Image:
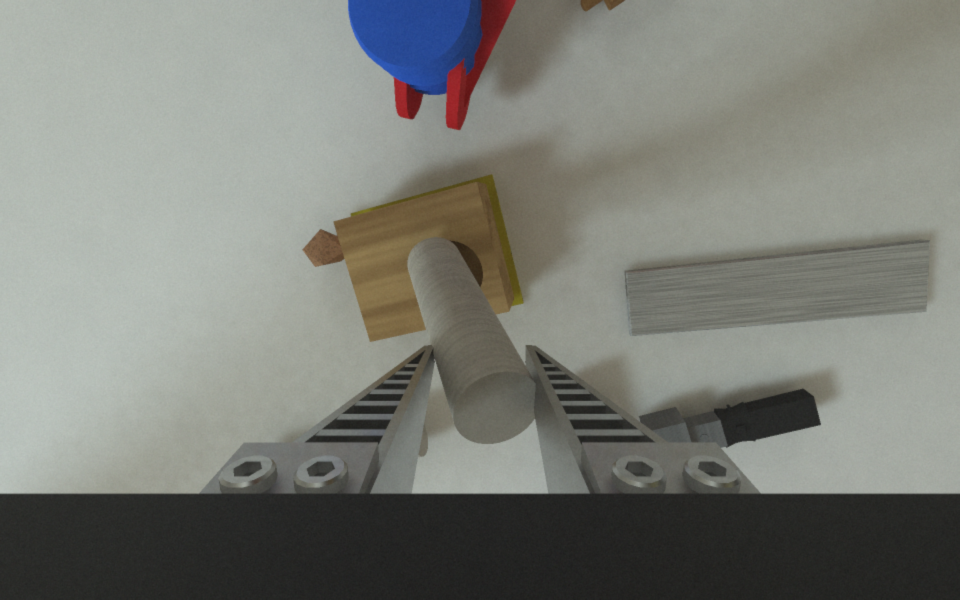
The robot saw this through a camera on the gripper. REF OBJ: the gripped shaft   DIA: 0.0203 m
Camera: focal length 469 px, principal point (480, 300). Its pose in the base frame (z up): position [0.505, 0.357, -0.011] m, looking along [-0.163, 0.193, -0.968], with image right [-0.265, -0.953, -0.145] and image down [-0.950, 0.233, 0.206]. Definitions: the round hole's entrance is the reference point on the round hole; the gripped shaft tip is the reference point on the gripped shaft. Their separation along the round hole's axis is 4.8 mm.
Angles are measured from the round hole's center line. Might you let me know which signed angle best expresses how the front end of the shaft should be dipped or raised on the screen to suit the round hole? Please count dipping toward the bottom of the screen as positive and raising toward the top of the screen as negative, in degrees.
+15°
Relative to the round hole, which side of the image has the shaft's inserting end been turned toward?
Left
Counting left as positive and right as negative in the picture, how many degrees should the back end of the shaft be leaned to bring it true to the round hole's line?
23°
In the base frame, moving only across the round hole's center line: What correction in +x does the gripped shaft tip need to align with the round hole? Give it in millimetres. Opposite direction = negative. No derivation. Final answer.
-6.0
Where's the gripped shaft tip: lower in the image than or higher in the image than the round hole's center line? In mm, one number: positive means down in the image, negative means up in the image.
-4.9
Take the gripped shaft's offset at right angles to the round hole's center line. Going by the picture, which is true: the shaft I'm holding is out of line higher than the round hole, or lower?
higher
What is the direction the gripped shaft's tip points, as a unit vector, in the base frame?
[0.36, 0.30, -0.88]
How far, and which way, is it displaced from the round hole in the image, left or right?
4.8 mm left
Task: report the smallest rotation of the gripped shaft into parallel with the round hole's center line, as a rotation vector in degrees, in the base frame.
[-18, 21, 0]
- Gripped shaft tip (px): (434, 262)
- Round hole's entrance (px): (449, 274)
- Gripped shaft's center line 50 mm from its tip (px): (464, 331)
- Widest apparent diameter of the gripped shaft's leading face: 54 px
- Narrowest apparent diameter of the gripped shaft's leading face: 49 px
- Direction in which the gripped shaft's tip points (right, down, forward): [-0.25, -0.45, 0.85]
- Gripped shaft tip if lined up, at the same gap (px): (447, 276)
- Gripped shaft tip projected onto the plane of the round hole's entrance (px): (437, 261)
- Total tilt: 28°
